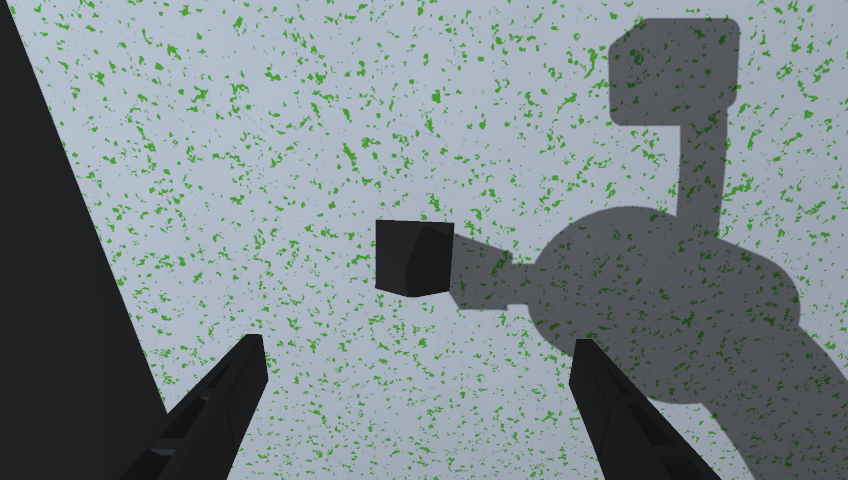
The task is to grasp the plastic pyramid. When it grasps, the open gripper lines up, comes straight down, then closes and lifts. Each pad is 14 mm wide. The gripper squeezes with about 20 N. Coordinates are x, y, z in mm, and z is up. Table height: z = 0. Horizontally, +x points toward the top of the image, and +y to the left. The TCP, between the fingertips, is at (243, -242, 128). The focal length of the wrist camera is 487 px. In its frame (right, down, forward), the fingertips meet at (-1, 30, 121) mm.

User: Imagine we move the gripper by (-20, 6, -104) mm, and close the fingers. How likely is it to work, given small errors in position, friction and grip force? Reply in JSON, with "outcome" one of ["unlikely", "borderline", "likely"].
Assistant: {"outcome": "borderline"}

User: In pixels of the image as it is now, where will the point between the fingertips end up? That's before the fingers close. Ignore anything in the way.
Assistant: (409, 252)

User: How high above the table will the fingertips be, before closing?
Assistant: 25 mm

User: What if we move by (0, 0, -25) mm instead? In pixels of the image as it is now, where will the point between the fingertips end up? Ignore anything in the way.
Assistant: (420, 305)

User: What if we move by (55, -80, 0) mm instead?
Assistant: (817, 137)

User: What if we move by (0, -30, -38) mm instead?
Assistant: (515, 284)

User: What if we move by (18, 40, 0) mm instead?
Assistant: (245, 298)
